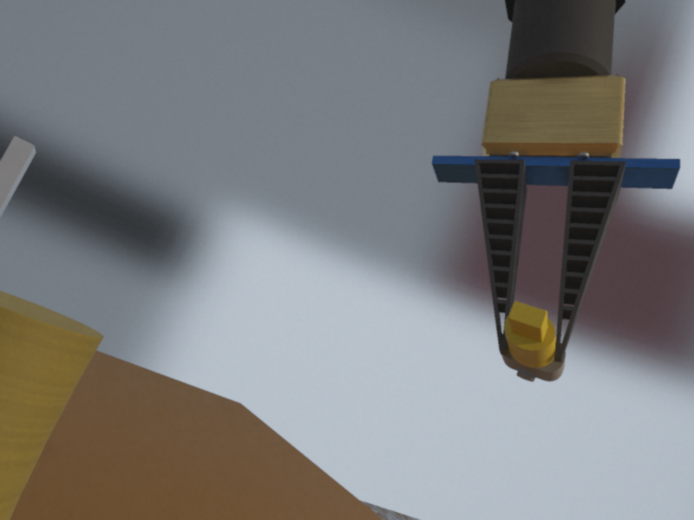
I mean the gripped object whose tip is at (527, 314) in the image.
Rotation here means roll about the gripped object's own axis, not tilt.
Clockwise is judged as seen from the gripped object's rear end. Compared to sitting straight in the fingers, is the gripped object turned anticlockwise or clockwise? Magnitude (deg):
Anticlockwise, 13°

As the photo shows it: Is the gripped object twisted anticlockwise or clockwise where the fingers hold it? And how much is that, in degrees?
Clockwise, 13°

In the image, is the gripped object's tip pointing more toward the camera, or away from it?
Toward

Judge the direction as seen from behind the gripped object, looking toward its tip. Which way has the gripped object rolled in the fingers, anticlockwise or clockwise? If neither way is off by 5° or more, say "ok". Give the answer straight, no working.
Anticlockwise
